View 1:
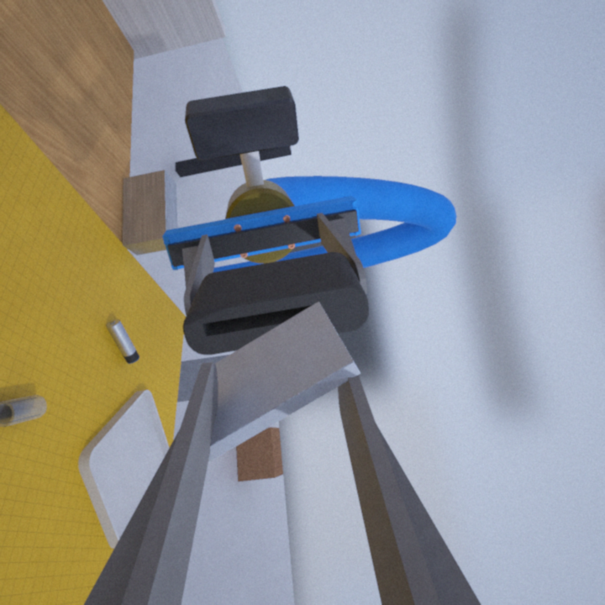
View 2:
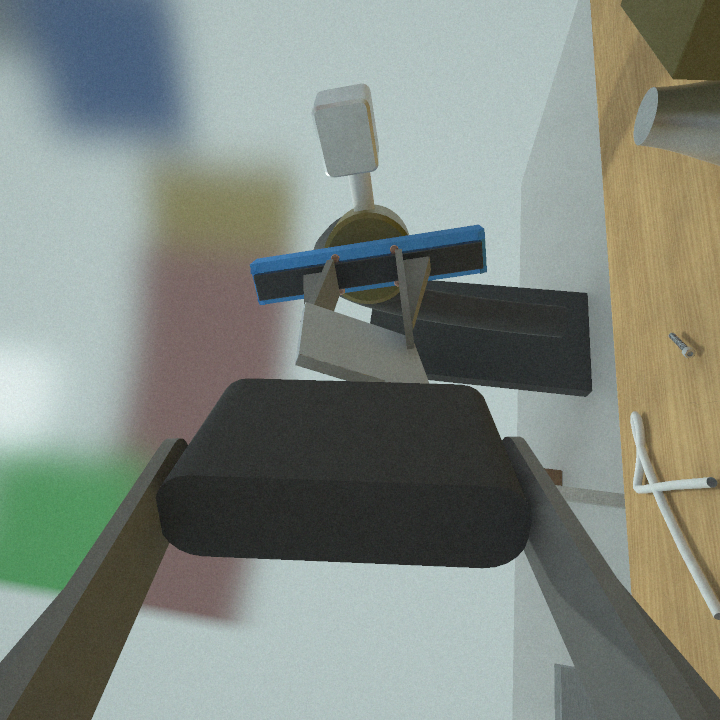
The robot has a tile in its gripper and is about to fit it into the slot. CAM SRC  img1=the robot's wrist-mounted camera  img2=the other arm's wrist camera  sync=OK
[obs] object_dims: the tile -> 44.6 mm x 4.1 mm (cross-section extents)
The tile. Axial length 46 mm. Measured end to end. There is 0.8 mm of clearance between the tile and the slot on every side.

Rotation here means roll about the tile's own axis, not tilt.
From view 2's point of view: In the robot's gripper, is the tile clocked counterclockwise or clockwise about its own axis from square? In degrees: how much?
Clockwise, 30°
